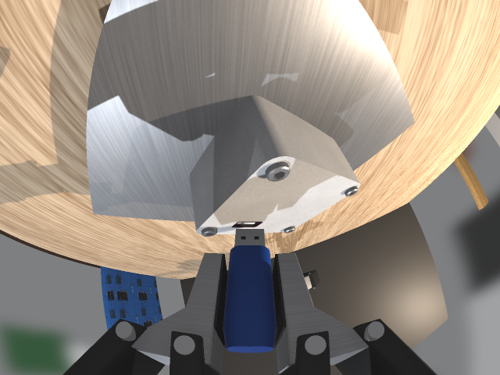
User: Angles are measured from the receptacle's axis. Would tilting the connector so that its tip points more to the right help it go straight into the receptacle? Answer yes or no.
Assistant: no

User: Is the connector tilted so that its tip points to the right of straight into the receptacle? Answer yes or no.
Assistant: yes

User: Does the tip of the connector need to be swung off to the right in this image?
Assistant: No.

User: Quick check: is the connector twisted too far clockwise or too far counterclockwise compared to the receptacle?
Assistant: counterclockwise

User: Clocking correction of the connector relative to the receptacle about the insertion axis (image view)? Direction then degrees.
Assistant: CW 32 deg

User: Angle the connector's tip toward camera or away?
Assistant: toward

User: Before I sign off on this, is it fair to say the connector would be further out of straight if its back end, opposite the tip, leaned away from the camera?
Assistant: No

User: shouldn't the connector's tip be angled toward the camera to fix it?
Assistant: yes
